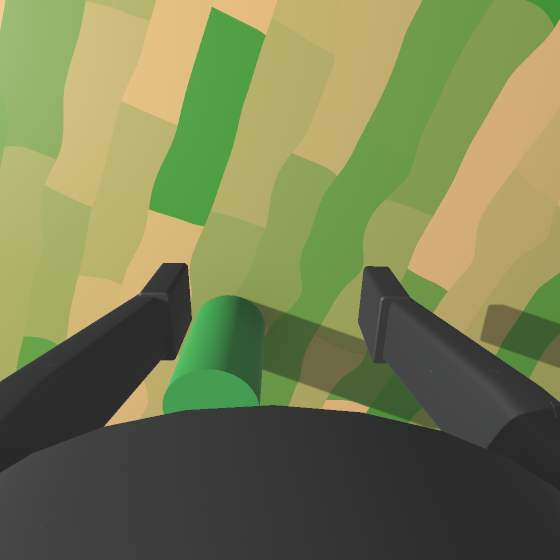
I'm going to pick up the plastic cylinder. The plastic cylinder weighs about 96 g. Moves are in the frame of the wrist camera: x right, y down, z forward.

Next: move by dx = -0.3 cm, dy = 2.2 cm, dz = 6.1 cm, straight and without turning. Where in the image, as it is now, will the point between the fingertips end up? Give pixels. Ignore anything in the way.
(270, 333)

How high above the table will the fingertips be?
3.8 cm

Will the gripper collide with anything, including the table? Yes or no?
Yes

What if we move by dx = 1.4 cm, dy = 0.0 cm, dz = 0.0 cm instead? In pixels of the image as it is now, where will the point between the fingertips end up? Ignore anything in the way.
(313, 294)

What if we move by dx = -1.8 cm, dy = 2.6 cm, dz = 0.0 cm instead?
(224, 367)

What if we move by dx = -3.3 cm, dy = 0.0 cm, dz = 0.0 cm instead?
(182, 294)

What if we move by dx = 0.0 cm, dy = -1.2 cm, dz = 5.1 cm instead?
(276, 266)
